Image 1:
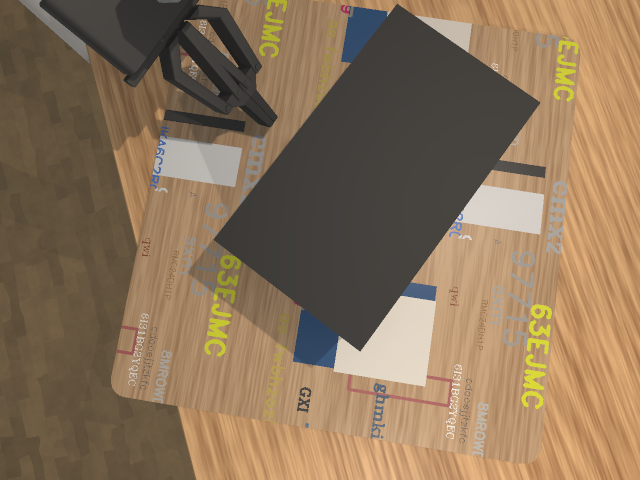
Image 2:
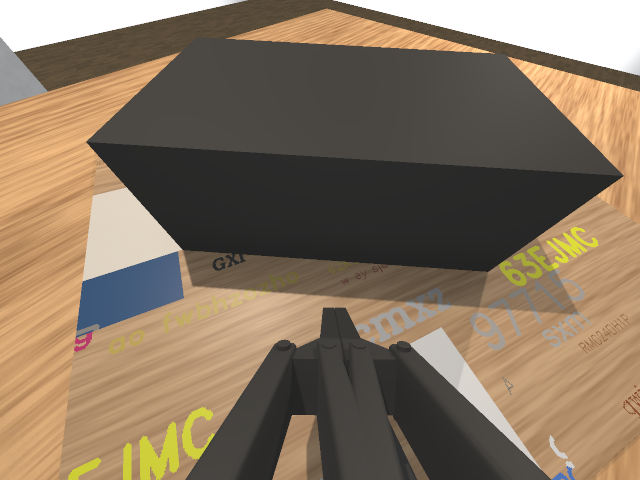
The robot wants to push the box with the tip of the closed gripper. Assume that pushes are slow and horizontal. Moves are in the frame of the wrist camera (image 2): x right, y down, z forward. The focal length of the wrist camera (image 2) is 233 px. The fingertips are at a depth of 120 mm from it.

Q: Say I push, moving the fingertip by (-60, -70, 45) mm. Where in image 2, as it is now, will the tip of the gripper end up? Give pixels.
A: (245, 204)

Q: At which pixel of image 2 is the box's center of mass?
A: (341, 153)

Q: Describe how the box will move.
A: It slides, and turns clockwise by about 20° (seen from above).
